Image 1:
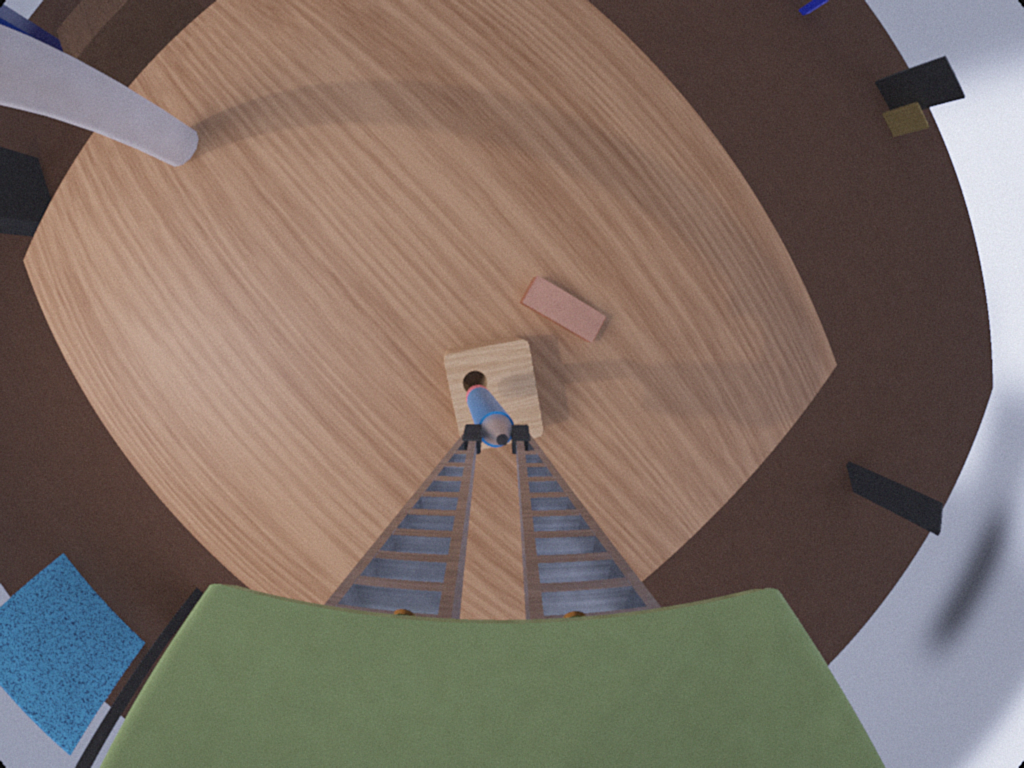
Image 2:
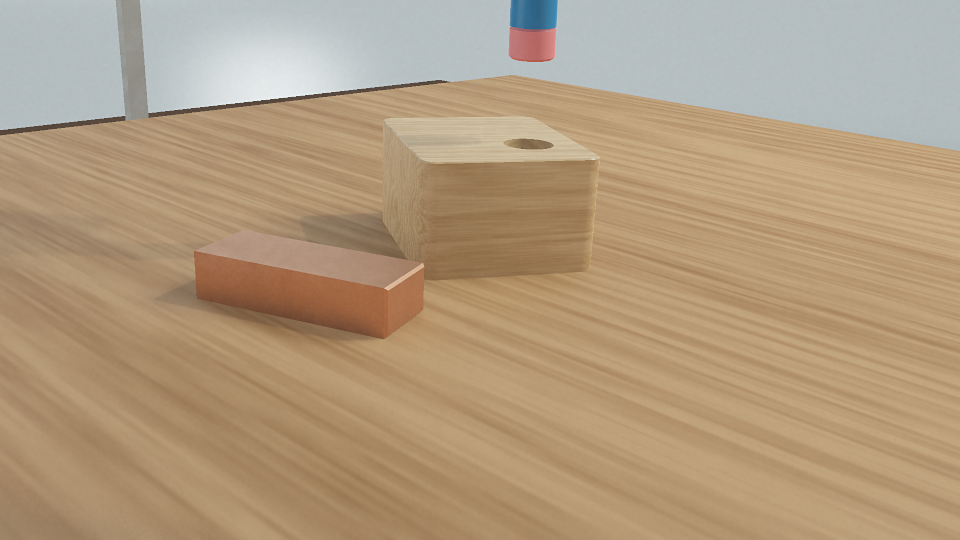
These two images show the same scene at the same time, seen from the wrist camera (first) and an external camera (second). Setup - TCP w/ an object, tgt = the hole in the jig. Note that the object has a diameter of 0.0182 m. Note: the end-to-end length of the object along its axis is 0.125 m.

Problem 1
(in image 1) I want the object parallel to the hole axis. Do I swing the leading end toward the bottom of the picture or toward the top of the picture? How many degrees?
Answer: up, 2.9°

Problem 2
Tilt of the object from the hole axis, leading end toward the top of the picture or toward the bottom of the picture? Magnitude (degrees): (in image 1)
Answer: down, 2.9°

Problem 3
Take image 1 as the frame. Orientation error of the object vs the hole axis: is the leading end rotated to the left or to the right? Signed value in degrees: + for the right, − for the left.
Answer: -1.2

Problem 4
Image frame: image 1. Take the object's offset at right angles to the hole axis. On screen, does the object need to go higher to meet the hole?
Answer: Yes
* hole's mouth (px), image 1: (475, 382)
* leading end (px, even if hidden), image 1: (478, 397)
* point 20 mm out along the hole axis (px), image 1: (476, 387)
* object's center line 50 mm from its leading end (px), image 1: (485, 410)
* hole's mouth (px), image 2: (528, 144)
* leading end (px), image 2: (531, 58)
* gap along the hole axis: 33.2 mm
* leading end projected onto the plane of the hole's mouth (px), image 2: (526, 141)
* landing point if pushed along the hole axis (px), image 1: (475, 388)

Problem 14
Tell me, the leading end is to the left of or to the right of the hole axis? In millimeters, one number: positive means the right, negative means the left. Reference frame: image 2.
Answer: -0.9
